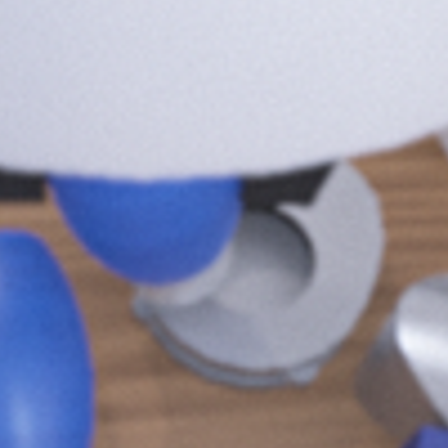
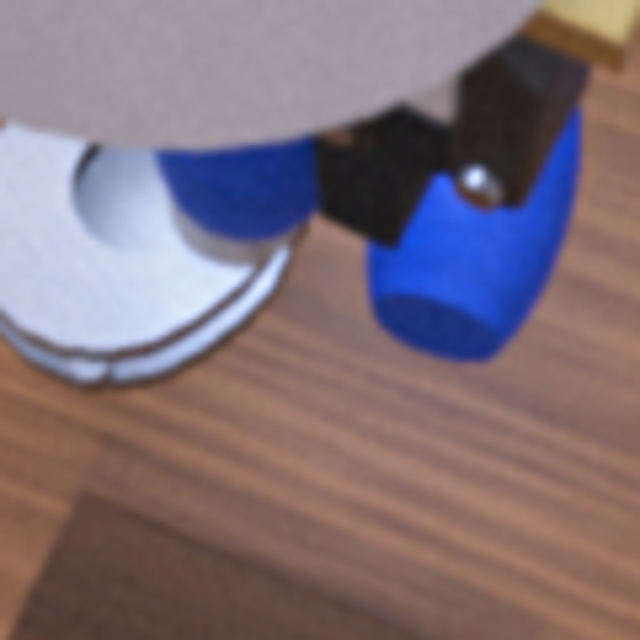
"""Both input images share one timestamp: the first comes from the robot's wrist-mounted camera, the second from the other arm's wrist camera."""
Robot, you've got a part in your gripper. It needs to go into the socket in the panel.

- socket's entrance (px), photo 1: (254, 256)
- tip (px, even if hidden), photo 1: (175, 255)
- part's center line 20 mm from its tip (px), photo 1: (154, 194)
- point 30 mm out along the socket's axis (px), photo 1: (279, 159)
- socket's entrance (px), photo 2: (147, 183)
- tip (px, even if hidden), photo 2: (236, 204)
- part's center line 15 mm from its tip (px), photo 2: (247, 151)
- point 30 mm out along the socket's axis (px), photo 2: (121, 53)
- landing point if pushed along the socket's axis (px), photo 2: (237, 216)
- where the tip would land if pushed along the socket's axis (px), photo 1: (175, 263)
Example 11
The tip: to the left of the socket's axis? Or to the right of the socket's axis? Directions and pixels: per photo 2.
right
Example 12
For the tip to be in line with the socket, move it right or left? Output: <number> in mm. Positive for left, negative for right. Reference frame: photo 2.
10.0
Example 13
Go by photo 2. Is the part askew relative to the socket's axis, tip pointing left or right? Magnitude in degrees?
left, 8 degrees
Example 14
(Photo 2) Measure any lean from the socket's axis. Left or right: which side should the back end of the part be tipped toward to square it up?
Left
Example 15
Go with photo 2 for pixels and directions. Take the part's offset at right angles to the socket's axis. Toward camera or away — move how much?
6.5 mm away from the camera.
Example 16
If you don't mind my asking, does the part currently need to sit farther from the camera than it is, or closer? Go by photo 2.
farther
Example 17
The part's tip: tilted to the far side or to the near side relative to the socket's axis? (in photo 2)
far side
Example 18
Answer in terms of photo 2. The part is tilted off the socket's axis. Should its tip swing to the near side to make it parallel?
yes
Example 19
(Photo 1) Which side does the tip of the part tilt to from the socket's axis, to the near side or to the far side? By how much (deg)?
far side, 2 degrees
